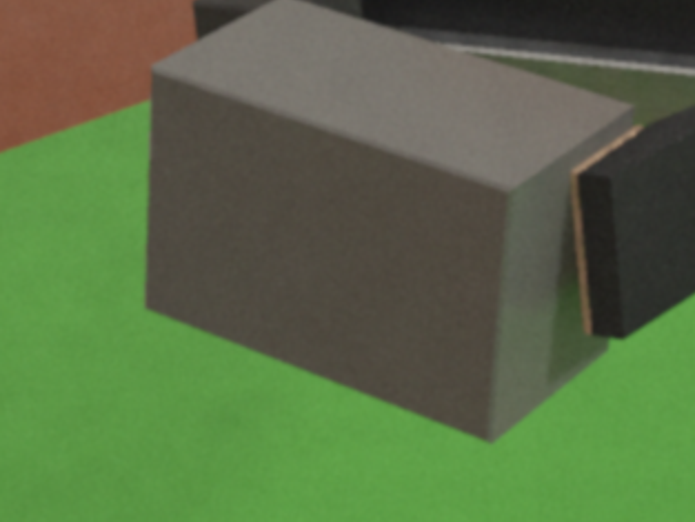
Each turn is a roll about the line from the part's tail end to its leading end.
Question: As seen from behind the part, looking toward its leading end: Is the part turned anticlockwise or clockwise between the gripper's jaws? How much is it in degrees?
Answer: Anticlockwise, 11°
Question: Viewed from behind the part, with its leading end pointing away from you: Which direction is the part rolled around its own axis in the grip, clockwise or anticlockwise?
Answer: Anticlockwise
